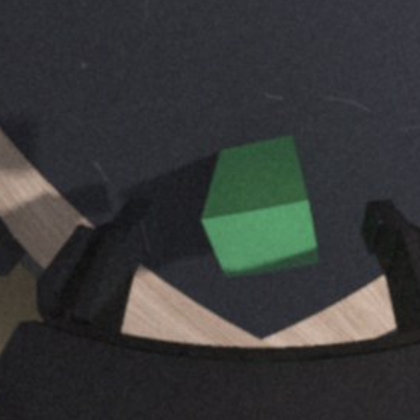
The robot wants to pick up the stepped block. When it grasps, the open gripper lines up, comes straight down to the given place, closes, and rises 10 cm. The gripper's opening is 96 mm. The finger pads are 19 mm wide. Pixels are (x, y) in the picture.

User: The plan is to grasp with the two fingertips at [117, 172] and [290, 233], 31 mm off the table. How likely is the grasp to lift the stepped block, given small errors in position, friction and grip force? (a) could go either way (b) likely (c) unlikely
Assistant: c
